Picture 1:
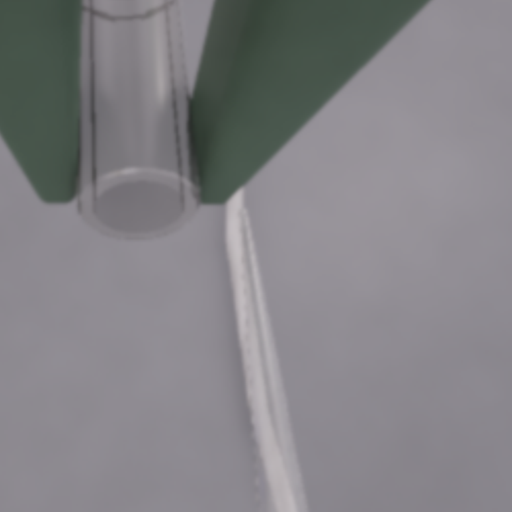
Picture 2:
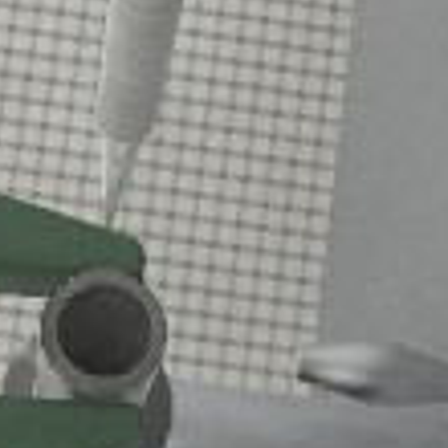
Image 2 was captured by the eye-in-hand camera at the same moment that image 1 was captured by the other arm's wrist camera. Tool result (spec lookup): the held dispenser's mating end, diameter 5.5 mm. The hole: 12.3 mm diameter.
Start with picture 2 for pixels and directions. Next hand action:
Shift the held dispenser 14.1 mm down in the image. Then push it straight in.
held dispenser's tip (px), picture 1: (242, 210)
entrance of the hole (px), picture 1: (138, 207)
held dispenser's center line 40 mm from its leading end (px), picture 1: (282, 507)
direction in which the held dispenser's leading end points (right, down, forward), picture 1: [0.00, -0.84, 0.54]
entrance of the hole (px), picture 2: (103, 329)
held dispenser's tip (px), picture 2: (107, 224)
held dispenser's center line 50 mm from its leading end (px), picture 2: (130, 92)
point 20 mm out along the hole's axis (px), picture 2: (112, 292)
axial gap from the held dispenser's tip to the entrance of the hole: 0.2 mm
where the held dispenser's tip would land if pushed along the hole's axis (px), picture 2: (107, 224)
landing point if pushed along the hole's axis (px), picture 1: (242, 209)
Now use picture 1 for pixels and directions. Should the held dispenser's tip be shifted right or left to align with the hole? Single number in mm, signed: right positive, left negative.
-13.9
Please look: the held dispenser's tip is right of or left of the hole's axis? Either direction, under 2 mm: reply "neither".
right
